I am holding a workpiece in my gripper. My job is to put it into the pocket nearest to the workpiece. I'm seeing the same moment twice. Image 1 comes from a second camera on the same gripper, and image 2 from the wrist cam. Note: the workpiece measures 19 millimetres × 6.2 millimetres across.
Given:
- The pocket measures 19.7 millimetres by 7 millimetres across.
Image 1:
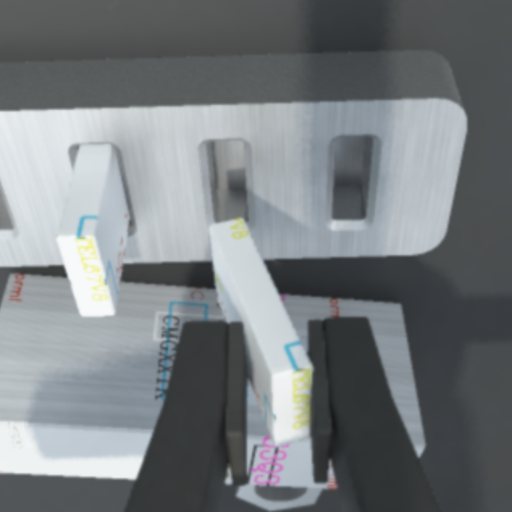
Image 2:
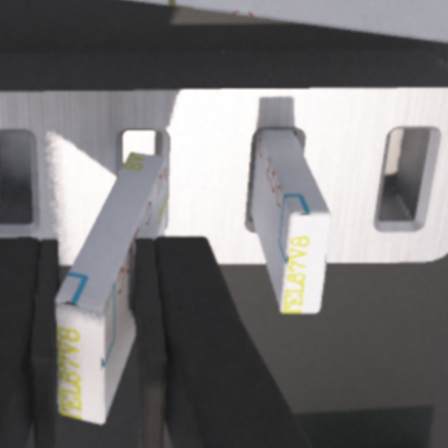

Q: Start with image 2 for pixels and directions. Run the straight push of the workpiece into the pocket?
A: Not yet. Tilt the workpiece's back end 17° right, pivoting on its tip. Move the workpiece 5.3 mm farther from the camera. Then push it straight in.
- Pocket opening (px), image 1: [228, 188]
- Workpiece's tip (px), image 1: [229, 260]
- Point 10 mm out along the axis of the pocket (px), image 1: [226, 223]
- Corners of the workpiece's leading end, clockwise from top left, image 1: [208, 224], [242, 216], [248, 292], [217, 300]
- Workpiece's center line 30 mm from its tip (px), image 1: [281, 381]
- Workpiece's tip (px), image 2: [147, 203]
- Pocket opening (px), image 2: [143, 182]
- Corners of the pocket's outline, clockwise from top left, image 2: [124, 135], [163, 134], [161, 228], [123, 228]
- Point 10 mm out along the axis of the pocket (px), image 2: [146, 215]
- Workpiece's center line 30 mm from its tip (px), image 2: [93, 332]
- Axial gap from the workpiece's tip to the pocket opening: 14.2 mm
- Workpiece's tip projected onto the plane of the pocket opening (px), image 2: [142, 157]
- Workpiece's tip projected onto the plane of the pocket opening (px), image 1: [230, 210]
